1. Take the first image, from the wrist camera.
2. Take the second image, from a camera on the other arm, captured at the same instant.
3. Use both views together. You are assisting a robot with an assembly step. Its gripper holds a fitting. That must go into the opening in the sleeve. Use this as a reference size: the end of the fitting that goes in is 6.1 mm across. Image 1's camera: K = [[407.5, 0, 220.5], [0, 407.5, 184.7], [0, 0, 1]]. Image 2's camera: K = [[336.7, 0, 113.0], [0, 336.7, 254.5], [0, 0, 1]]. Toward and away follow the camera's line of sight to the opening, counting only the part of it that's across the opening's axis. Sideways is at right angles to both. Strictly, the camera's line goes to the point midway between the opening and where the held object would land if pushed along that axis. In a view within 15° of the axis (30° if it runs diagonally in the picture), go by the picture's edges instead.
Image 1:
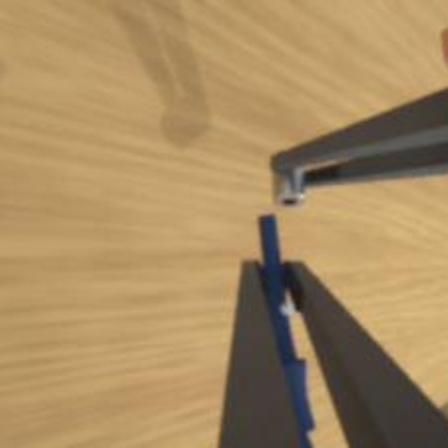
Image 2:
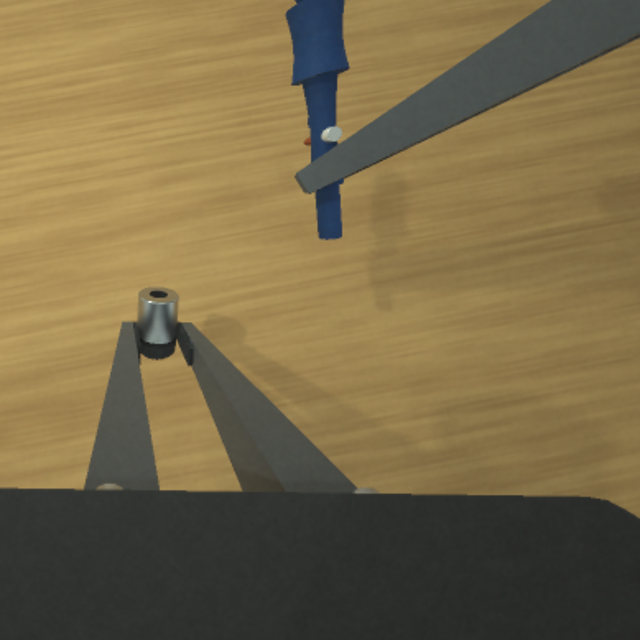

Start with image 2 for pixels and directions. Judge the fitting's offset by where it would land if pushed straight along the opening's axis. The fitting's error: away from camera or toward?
Toward the camera.
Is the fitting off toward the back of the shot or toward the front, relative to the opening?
Toward the front
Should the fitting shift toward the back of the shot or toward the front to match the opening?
Toward the back
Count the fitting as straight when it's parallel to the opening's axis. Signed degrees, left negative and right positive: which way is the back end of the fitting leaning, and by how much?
-13.2°
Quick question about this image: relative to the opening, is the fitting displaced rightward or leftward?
It's displaced rightward.
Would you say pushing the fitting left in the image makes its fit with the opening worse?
No
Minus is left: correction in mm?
-51.8 mm
